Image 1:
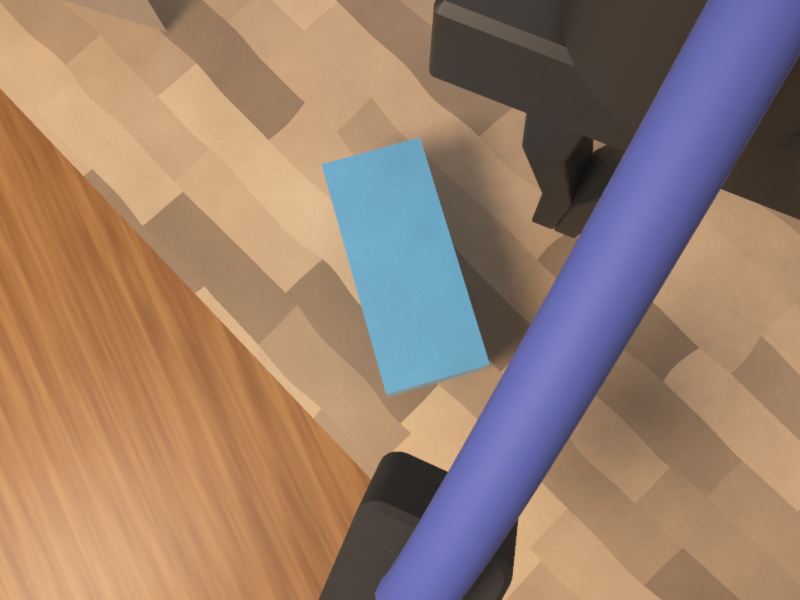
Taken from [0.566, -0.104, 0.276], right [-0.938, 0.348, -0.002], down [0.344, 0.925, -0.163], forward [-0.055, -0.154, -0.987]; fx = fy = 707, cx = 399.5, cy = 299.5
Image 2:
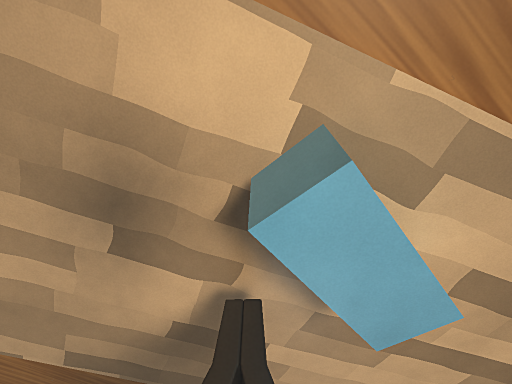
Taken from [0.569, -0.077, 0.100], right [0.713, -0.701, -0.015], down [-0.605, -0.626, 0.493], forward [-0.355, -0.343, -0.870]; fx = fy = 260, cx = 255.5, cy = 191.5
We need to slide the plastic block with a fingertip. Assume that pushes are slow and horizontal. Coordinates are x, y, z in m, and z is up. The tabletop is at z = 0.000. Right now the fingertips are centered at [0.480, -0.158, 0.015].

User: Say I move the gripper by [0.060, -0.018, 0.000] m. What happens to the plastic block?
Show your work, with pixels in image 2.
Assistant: The push goes from [244, 313] to [364, 274].
In image 2, it goes mostly right.
The center of mass is at [351, 243]. Projected to the push's height, it's at [348, 238].
The push's line passes below the center of mass.
Pushing right, below the center of mass, turns it counterclockwise.
Answer: It slides, and turns counterclockwise by about 30° (seen from above).
